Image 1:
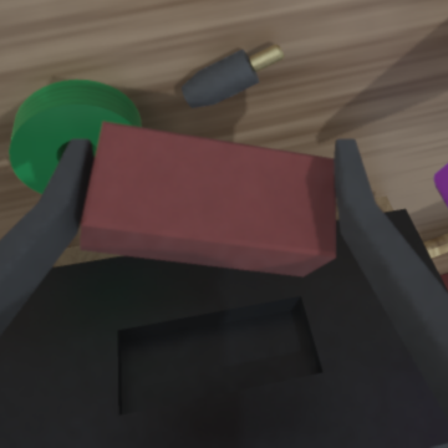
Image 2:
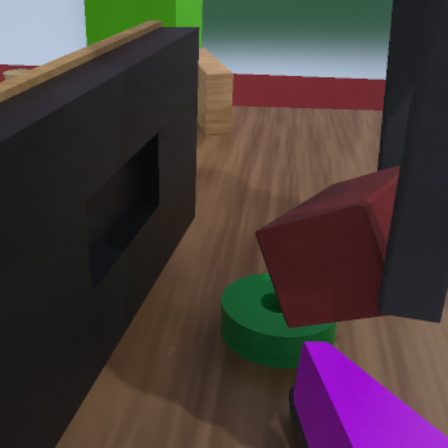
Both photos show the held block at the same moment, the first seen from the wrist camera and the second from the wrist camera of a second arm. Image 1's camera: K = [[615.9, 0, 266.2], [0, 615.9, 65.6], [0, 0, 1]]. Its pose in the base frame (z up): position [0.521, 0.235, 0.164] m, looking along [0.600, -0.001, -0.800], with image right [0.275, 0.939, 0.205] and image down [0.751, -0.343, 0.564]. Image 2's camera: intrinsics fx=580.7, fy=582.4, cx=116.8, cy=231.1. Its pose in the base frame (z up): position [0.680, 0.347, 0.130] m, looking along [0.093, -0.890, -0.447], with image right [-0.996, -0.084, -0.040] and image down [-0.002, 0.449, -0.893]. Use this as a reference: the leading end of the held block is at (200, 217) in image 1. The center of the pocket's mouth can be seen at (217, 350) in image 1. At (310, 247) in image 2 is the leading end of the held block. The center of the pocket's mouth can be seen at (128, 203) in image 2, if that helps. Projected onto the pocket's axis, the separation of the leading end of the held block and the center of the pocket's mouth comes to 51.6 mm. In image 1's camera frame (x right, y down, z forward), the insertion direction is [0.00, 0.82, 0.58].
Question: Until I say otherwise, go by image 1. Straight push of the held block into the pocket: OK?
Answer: Not yet. Tilt the held block's tail end 11° left and 27° away from the camera, pivoting on its leading end. Turn it 12° counterclockwise, as seen from its tail end. Shift the held block 1.4 mm right and 6.9 mm toward the camera. Then push it straight in.
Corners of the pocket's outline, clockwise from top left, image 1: (117, 330), (301, 295), (323, 372), (118, 415)
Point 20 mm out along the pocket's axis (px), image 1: (214, 311)
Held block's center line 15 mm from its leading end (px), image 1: (211, 201)
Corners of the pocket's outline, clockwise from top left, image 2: (85, 201), (158, 131), (159, 204), (91, 293)
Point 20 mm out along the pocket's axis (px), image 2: (195, 211)
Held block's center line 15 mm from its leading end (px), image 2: (366, 234)
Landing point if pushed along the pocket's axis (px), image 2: (130, 223)
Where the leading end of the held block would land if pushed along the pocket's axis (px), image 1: (210, 330)
